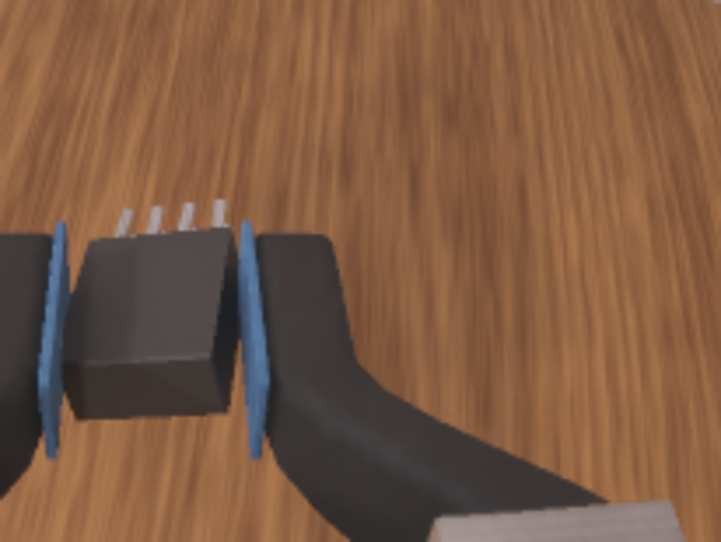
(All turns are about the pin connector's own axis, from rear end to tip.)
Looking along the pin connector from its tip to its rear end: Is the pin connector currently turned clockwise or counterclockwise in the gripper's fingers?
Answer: clockwise

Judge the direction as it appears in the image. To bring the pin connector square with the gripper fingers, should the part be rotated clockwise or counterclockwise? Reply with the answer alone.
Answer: clockwise

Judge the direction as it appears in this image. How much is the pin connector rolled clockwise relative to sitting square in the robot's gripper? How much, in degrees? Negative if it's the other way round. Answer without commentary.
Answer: -13.7
